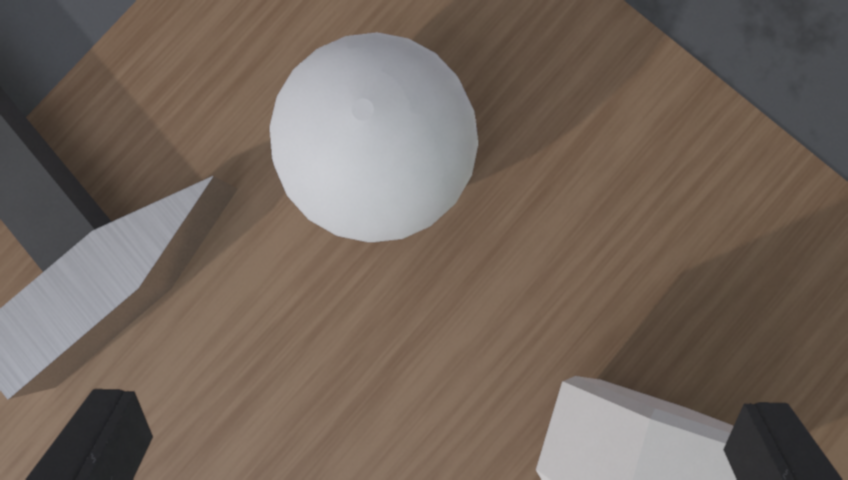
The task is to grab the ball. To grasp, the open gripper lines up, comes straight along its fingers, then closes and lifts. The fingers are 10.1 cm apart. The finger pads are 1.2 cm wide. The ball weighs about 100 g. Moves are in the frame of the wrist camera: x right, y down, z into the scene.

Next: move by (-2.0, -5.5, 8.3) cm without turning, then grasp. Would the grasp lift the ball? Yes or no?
No

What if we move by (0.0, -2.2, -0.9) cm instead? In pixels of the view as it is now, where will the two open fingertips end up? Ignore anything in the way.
(119, 291) and (760, 302)

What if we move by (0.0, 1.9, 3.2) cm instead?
(210, 458) and (659, 468)

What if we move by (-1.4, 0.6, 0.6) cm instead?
(82, 438) and (636, 450)
